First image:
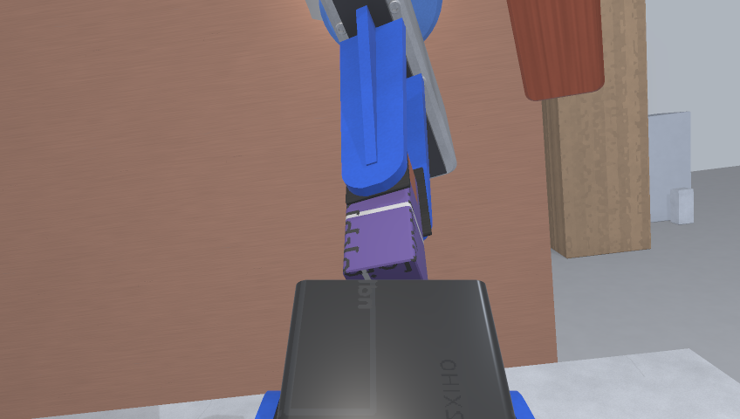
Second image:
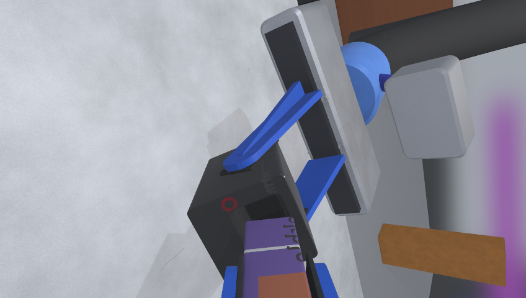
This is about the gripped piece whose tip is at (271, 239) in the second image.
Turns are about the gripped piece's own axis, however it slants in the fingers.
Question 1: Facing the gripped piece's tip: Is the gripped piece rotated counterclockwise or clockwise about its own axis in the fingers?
clockwise
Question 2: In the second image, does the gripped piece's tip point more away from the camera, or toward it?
away
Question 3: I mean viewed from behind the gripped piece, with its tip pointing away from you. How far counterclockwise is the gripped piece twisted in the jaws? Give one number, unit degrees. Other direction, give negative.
+5
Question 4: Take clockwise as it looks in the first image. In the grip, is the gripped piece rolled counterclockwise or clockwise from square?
clockwise
